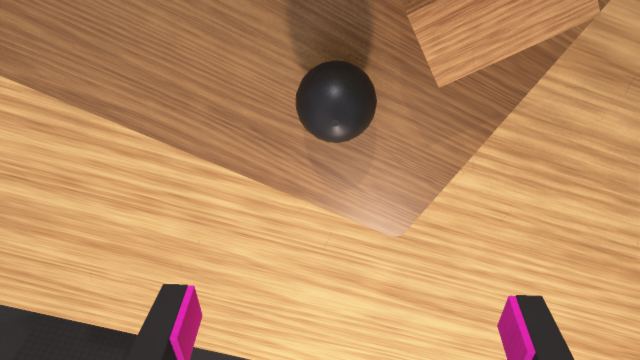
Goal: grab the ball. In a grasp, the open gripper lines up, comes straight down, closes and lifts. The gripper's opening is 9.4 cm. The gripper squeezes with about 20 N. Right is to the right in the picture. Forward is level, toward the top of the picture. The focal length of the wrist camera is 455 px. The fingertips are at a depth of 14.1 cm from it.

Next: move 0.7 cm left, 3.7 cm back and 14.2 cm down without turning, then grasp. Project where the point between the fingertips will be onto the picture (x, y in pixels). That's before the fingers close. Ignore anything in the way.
[333, 149]

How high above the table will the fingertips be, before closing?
3.1 cm

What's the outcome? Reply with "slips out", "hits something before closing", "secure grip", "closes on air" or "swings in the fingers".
slips out

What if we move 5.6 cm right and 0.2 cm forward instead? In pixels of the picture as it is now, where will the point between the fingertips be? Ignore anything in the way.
[532, 308]
